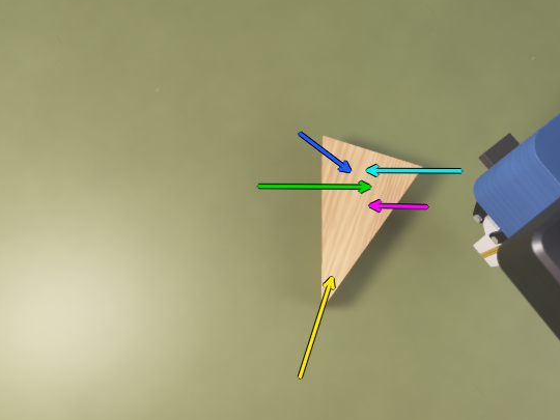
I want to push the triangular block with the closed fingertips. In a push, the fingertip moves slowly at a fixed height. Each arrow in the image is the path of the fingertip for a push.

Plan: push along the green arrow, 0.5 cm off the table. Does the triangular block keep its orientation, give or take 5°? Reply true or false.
false
